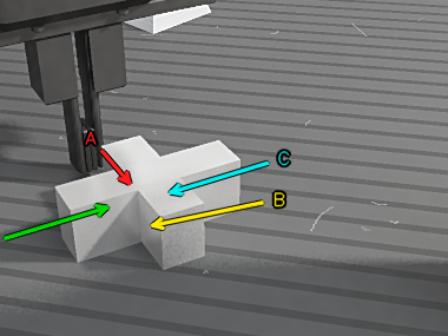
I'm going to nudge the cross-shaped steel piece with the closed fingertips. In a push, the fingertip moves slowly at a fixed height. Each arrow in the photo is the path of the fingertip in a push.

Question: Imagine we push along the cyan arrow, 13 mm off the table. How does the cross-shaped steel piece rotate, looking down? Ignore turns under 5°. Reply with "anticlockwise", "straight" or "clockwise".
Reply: straight
